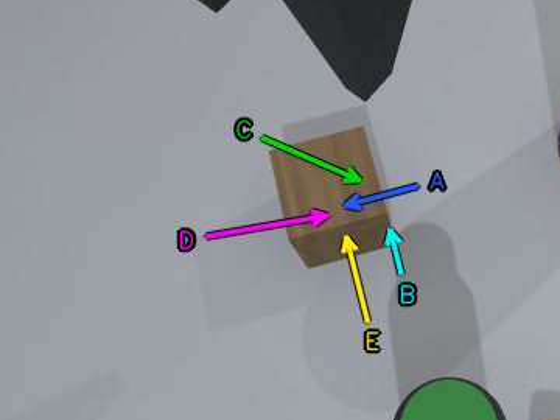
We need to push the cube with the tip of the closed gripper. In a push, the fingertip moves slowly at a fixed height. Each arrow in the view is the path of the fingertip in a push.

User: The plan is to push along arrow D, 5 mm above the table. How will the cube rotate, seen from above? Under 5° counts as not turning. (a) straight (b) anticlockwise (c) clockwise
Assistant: a

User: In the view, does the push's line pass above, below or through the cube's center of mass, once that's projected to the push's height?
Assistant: Through it

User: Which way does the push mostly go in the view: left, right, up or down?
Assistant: right
